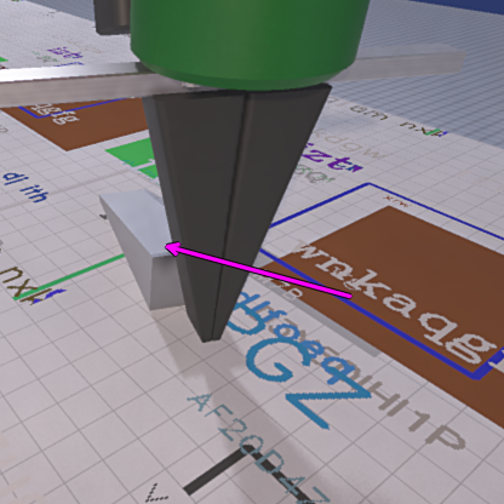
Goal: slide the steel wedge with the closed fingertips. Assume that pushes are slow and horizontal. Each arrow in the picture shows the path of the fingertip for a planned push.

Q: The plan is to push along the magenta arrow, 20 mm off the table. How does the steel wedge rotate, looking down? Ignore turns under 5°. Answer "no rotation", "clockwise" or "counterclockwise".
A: clockwise

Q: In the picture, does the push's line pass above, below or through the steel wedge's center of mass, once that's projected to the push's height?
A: Below it

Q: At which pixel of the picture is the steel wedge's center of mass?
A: (154, 241)

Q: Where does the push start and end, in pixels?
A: From (349, 296) to (167, 246)
